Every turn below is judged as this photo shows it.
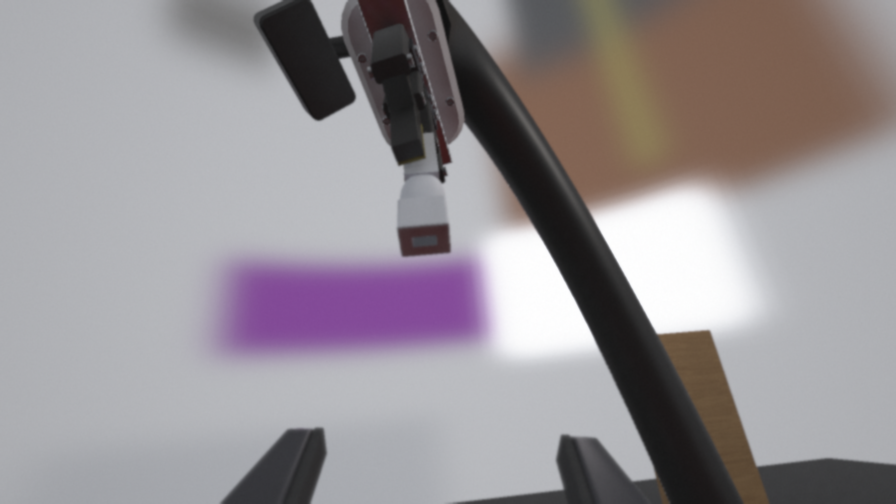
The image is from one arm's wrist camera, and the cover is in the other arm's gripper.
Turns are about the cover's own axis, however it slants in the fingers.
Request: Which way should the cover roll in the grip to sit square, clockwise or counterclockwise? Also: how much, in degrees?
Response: 12 degrees counterclockwise
